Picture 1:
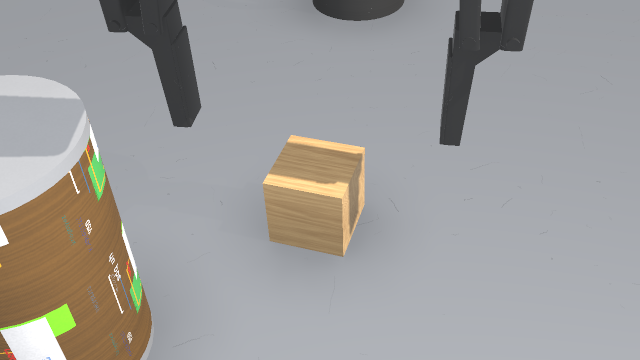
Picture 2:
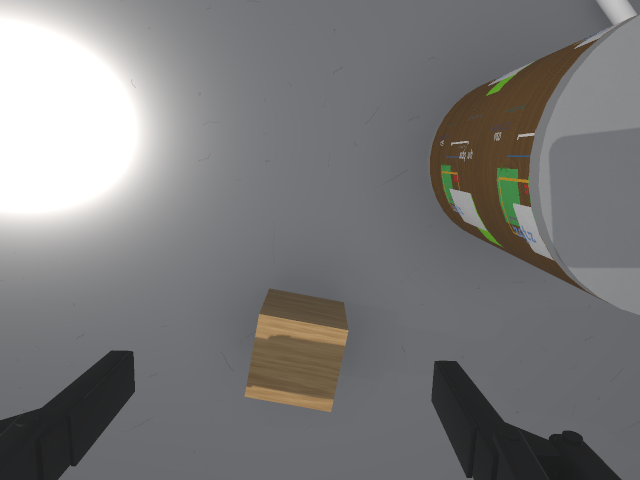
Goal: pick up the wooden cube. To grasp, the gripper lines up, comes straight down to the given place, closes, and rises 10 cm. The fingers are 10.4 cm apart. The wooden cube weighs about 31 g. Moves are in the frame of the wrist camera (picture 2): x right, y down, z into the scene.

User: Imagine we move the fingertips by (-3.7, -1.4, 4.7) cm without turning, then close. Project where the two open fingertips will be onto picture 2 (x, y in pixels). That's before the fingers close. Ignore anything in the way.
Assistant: (94, 309) and (324, 316)

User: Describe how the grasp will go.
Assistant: A finger hits the wooden cube on the way in.

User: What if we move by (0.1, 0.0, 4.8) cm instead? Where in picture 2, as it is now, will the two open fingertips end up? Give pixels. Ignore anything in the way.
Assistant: (179, 340) and (408, 347)

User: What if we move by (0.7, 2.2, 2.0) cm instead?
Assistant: (172, 412) and (437, 420)
